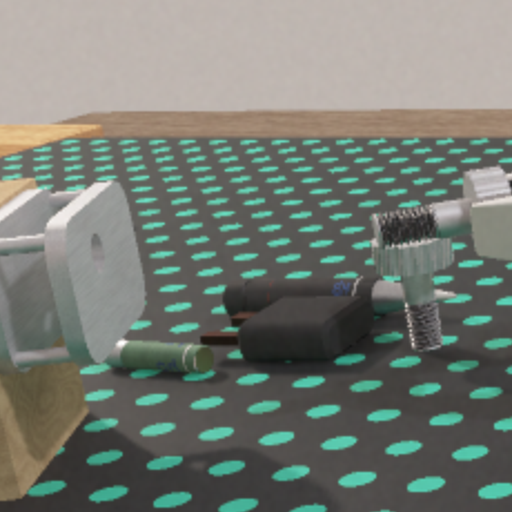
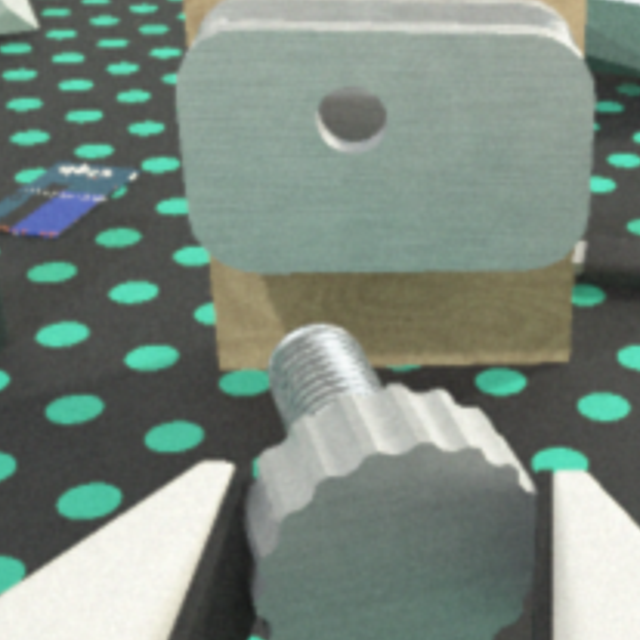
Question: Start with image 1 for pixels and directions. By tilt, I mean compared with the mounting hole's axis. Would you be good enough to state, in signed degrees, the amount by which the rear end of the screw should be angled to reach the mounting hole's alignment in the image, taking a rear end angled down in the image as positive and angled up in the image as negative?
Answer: +3°
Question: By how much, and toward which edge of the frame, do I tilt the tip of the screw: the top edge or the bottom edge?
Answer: 3° toward the top edge
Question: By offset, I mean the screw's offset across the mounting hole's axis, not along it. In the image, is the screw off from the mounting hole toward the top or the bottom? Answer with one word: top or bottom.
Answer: bottom
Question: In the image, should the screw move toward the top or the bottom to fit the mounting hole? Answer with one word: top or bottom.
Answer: top
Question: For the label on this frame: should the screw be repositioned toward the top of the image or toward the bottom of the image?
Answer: Top
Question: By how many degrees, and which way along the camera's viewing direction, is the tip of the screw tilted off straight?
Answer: 14° toward the camera
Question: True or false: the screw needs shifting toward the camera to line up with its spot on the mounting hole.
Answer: False
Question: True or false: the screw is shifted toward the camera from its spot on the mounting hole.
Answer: True
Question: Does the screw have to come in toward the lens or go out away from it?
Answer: out
